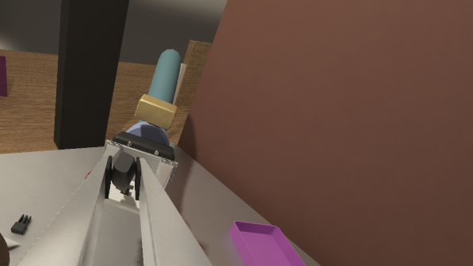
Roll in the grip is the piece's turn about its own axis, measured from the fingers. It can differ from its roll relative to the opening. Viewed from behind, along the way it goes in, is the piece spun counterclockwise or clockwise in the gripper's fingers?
clockwise

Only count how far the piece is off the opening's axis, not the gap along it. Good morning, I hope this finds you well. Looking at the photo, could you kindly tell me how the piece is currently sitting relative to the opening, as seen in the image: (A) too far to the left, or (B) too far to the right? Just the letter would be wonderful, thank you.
A

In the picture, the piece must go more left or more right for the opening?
More right

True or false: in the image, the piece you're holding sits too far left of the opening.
True
